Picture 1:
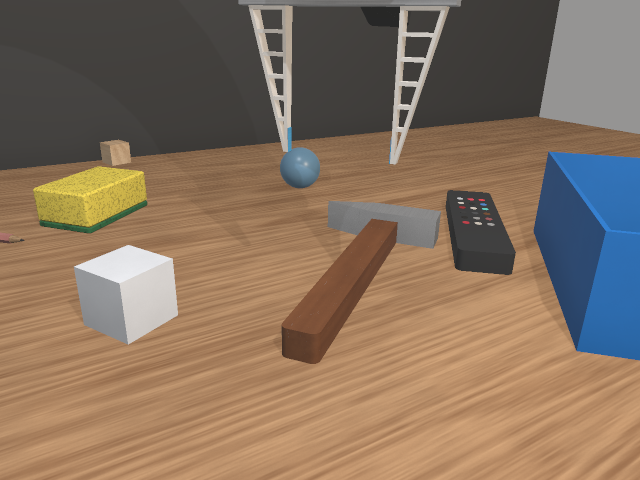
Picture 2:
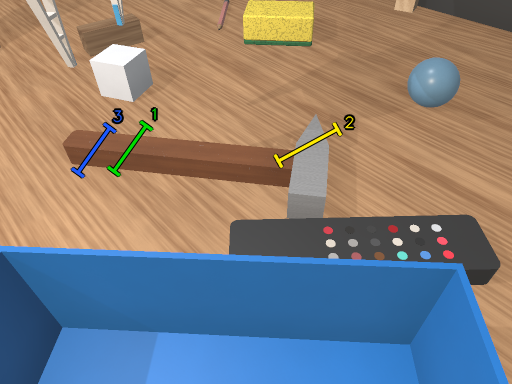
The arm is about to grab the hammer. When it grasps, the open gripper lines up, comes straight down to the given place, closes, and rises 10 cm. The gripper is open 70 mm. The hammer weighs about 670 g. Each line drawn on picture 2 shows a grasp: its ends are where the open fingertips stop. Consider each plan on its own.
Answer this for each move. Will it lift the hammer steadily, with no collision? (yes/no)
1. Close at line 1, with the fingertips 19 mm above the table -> no
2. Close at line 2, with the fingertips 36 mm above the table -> no
